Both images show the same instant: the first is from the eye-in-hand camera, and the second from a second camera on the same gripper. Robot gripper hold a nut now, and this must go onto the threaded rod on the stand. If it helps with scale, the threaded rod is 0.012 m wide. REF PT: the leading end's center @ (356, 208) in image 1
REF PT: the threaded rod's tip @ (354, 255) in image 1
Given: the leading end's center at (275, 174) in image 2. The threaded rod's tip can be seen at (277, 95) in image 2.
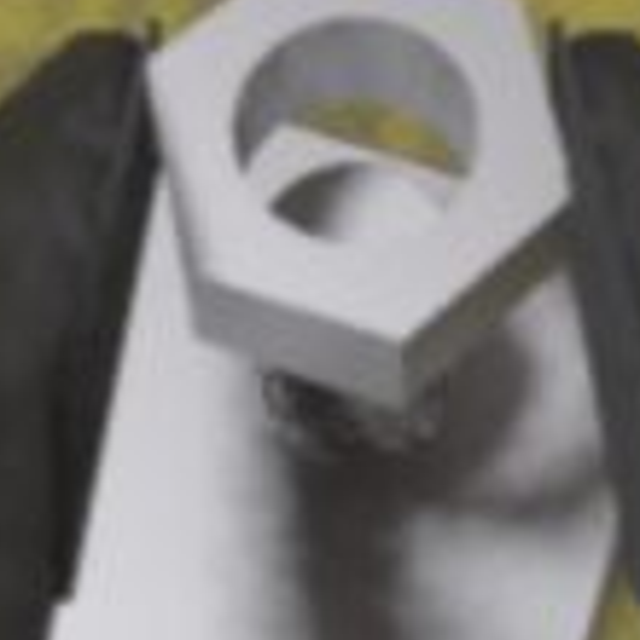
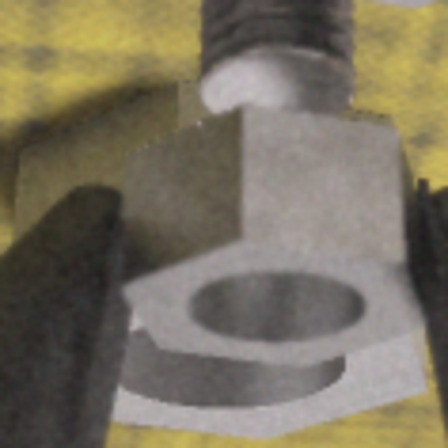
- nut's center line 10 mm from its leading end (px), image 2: (276, 305)
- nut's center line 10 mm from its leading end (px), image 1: (355, 129)
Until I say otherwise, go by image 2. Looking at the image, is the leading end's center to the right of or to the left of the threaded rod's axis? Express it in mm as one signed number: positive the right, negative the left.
0
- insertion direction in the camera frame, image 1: [0.00, 0.57, 0.82]
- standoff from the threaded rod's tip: 6 mm
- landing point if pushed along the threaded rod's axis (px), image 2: (275, 96)
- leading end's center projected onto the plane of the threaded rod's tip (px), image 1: (356, 253)
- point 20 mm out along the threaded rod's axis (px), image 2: (277, 355)
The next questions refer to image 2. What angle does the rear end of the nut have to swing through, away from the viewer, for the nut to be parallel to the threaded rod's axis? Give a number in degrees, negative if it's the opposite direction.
0
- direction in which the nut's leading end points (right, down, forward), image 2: [0.00, -0.82, 0.57]
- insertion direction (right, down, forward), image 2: [0.00, -0.82, 0.57]
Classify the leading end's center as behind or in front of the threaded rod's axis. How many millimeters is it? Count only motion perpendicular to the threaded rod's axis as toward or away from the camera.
0 mm
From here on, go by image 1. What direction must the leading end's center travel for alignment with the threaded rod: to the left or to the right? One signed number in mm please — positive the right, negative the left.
0
